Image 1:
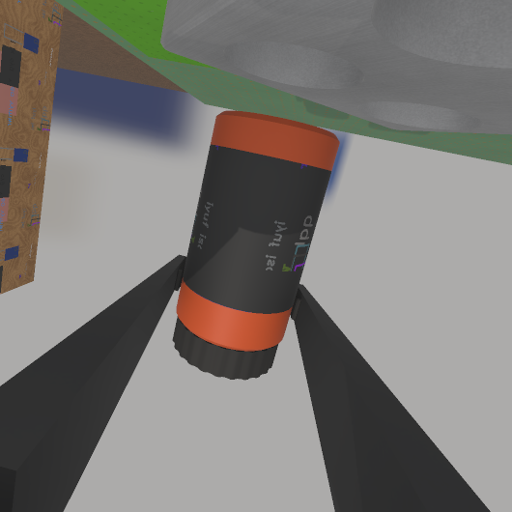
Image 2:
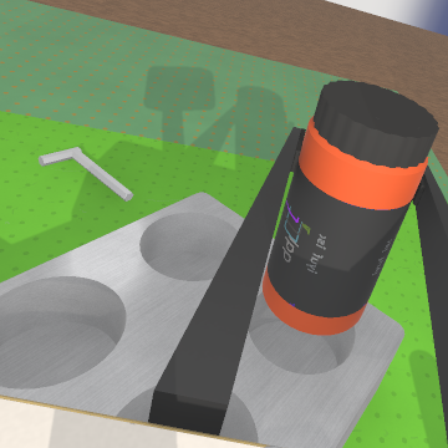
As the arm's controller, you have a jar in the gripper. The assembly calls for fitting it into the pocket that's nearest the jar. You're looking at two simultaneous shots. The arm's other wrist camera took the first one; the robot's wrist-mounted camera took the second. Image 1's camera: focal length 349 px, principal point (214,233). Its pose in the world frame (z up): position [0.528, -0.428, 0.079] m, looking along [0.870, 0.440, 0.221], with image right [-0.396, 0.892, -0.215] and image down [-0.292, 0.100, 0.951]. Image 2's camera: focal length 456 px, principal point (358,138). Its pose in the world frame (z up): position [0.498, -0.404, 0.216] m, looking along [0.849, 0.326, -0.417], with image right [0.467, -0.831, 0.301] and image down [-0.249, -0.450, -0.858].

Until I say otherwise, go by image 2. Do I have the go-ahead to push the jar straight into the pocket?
Yes. It's lined up and straight, so push it straight in.

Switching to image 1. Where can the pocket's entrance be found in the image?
(291,68)

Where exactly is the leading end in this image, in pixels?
(278,124)

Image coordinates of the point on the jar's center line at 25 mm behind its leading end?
(261,189)

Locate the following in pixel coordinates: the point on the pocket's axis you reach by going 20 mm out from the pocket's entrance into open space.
(277,124)

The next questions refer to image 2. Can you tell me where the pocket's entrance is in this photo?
(302,323)

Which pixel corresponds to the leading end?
(313,294)

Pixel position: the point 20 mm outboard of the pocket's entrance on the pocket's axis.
(314,293)

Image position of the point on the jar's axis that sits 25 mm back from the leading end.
(328,252)

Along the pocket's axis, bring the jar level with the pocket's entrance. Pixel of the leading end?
(302,325)

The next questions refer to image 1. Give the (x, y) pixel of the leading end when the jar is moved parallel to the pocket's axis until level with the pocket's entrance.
(292,68)
